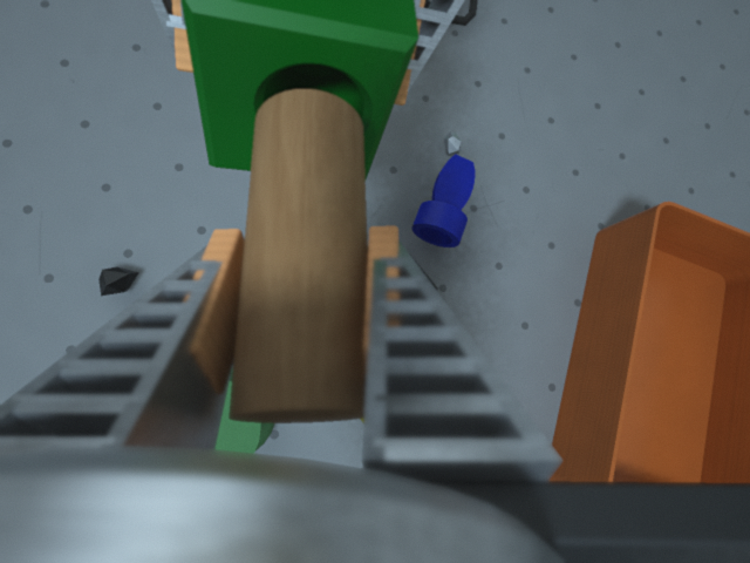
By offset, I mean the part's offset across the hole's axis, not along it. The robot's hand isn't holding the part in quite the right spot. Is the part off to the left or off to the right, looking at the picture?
It's off to the left.

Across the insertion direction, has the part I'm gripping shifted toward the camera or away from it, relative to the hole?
It has shifted toward the camera.

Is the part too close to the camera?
Yes.
